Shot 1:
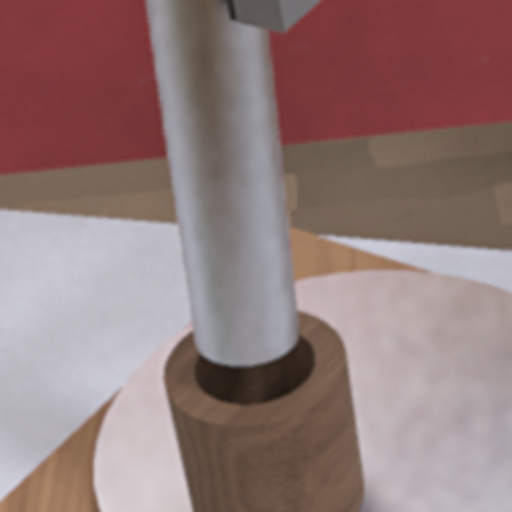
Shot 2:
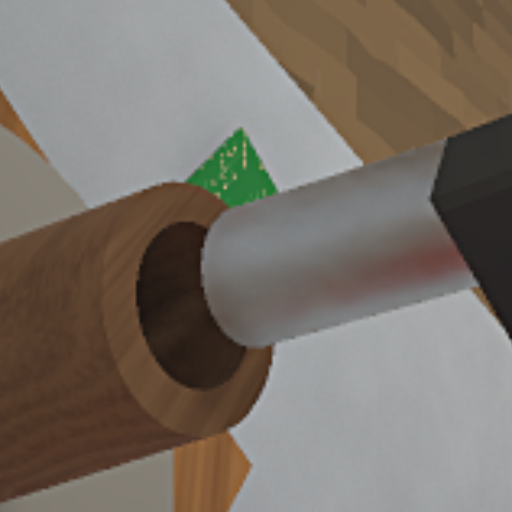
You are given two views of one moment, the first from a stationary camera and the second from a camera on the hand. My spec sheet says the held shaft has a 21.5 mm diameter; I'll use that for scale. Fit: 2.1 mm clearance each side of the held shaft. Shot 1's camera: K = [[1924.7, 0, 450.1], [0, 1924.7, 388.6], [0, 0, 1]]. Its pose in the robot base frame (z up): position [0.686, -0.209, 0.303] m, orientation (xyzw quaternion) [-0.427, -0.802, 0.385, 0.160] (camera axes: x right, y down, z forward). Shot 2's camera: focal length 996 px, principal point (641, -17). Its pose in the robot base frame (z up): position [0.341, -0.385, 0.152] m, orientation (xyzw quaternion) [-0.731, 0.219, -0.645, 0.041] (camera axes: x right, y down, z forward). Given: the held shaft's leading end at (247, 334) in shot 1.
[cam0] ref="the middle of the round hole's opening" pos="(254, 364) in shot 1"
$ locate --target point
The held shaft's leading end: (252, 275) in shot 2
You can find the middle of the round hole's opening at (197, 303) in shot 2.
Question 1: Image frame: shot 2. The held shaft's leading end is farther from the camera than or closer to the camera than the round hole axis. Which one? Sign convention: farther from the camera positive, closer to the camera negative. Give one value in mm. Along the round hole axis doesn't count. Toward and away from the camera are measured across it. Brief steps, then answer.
Shot 2: tip at (252, 275), round hole at (197, 303)
Shot 1: tip at (247, 334), round hole at (254, 364)
Let g be the gap along the axis, d the offset away from shot 2's camera, and s the offset downward in shot 2
s ≈ -1.4 mm
In shot 2 it looks 8.2 mm out along the axis: 0.8 g + 0.6 d = 8.2
In shot 1 it looks -0.4 mm across the axis (right is positive): -0.93 d - 0.36 s = -0.4
Solving: g = 9.5 mm, d = 1.0 mm
Final answer: +1.0

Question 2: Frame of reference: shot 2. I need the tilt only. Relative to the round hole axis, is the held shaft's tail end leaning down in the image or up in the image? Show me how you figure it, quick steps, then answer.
Tip at (252, 275)
30 mm back along its center line: (421, 224)
If it were straight, that would be at (425, 215)
The difference has a component of 7.0 px down in the image
At about 6.88 px/mm, that's 7.0 / 6.88 = 1.0 mm
Its tail end leans asin(1.0 / 30) = 2° that way, so its tip points up in the image
Final answer: down
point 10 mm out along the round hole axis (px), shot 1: (248, 327)
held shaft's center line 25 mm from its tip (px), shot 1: (234, 231)
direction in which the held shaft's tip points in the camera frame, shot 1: [0.04, 0.80, 0.60]
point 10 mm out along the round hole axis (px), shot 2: (253, 284)
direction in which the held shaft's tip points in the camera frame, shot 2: [-0.92, 0.32, 0.23]
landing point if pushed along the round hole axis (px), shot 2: (199, 293)
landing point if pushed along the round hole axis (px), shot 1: (253, 369)

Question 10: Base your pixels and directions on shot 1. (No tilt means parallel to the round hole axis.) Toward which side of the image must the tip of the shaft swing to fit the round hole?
Right
